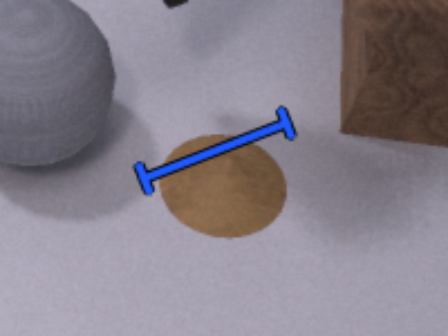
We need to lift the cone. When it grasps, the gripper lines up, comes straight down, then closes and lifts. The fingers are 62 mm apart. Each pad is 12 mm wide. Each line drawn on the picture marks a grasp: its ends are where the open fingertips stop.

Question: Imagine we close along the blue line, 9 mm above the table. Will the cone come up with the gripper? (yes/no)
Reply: no
